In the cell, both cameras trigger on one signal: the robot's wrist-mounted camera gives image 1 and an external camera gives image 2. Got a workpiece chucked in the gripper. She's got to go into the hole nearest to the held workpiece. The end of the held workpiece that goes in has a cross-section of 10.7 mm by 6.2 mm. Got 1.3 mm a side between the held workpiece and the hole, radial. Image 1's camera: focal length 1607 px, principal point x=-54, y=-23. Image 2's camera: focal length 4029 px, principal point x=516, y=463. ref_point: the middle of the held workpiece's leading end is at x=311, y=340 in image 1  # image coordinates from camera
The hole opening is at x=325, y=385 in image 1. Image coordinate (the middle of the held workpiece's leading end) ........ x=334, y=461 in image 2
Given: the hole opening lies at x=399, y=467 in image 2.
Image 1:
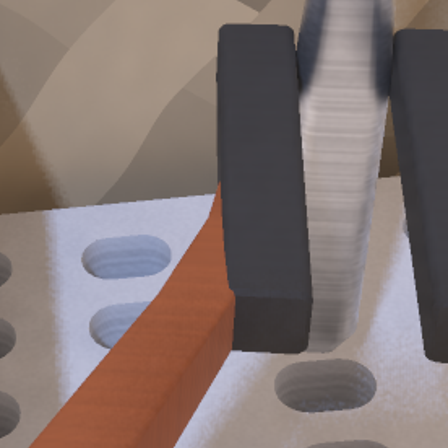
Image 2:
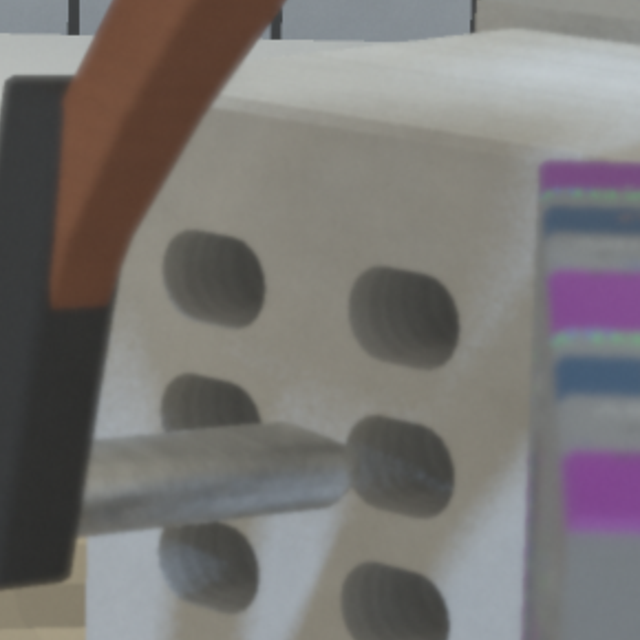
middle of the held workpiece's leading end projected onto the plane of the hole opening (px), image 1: x=310, y=403
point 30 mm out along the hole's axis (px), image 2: x=166, y=523
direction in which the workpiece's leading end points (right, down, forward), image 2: [0.67, -0.08, 0.73]
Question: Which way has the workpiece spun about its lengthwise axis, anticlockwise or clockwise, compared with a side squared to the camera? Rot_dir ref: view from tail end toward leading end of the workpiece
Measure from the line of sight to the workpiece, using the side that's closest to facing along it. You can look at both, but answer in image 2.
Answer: clockwise
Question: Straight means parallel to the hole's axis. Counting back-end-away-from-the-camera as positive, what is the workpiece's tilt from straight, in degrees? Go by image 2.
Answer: 2 degrees
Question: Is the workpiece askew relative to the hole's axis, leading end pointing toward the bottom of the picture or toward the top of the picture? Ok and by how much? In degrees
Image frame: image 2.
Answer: 5° down
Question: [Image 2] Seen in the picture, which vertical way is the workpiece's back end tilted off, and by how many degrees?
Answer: Up, 5°
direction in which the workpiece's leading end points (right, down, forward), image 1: [0.06, 0.79, 0.61]
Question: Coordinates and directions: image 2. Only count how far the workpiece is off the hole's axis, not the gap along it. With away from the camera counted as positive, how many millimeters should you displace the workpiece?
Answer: 3 mm
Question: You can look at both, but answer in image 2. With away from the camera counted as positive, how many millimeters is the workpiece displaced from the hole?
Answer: -3 mm
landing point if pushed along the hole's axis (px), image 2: x=420, y=441
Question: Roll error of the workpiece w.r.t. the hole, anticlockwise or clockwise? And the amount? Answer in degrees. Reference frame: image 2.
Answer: 8° clockwise
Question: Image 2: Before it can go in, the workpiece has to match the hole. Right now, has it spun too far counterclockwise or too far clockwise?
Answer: clockwise
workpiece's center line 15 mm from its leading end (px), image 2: x=209, y=474
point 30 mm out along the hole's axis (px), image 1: x=326, y=214
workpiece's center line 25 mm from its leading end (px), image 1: x=327, y=200
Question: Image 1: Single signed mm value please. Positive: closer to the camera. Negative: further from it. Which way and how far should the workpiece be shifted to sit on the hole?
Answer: -3
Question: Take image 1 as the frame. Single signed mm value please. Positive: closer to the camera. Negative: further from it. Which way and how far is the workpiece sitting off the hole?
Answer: 3
